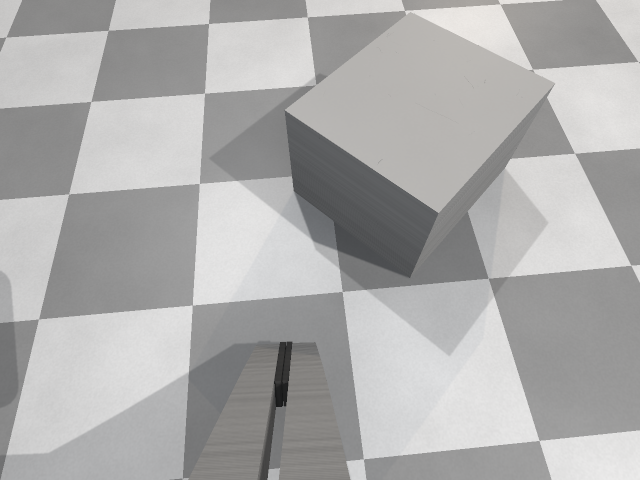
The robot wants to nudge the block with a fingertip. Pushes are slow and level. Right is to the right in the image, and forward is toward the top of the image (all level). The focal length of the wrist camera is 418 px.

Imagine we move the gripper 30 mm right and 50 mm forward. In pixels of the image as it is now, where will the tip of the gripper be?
[375, 210]

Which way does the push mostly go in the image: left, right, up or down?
up

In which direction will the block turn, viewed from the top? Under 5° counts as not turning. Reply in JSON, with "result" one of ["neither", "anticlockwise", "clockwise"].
{"result": "neither"}

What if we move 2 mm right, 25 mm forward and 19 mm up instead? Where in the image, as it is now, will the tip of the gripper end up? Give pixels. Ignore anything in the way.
[293, 249]

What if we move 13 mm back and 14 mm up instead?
[281, 391]
